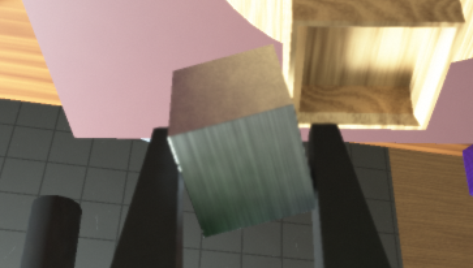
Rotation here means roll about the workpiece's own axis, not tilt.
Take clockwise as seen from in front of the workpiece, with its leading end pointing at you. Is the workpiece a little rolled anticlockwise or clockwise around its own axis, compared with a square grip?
Clockwise
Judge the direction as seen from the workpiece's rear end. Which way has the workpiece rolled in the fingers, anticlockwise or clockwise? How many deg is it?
Anticlockwise, 13°
